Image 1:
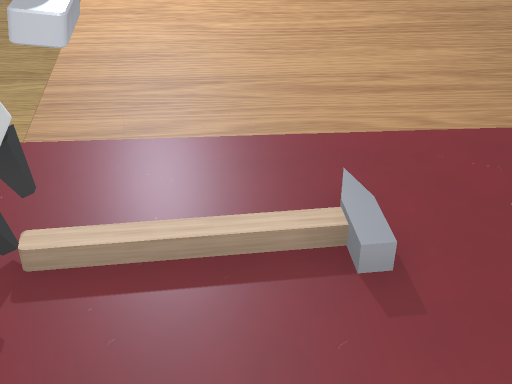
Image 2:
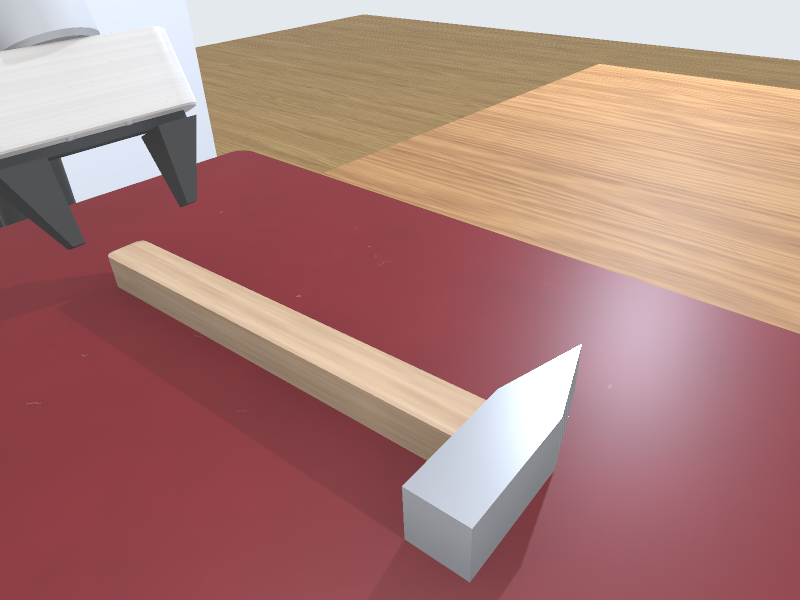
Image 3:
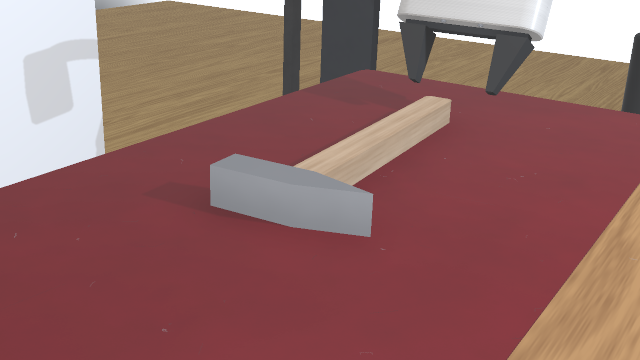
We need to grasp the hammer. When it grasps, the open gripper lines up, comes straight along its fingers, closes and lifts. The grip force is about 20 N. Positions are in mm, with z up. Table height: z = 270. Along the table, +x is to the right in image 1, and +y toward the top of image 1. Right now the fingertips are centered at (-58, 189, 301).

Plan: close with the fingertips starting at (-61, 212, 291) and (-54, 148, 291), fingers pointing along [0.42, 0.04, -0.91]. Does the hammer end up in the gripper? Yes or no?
No
